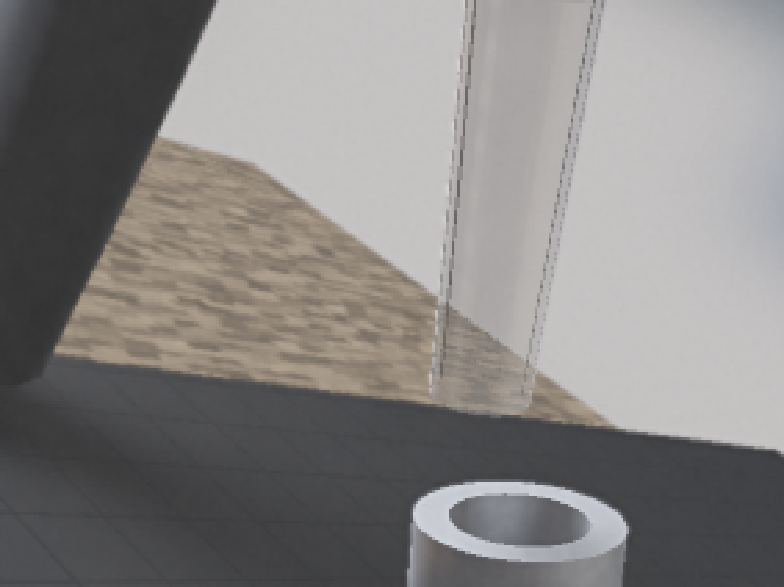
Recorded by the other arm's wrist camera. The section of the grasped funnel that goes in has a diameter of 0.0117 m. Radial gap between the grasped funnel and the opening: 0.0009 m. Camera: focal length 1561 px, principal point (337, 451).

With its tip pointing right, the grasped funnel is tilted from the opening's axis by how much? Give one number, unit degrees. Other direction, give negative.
-3

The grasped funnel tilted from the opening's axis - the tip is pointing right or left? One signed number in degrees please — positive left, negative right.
+3

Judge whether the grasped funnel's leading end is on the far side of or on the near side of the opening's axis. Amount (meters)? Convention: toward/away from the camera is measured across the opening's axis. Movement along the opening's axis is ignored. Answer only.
0.0019 m to the far side

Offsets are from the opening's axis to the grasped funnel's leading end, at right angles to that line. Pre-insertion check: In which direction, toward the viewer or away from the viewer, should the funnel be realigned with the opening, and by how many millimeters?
Toward the viewer, 1.9 mm

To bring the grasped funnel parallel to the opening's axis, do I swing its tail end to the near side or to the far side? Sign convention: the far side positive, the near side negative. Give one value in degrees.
+4

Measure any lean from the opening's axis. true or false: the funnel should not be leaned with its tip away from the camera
true
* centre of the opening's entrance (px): (519, 519)
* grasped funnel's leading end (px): (479, 396)
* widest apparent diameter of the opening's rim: 143 px
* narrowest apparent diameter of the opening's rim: 52 px
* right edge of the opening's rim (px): (591, 525)
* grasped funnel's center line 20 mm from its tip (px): (508, 185)
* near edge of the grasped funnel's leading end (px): (477, 414)
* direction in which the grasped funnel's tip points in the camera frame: [-0.09, 0.91, 0.41]
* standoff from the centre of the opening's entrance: 0.0112 m
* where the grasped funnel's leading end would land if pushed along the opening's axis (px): (471, 507)
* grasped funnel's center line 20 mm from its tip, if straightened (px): (495, 181)
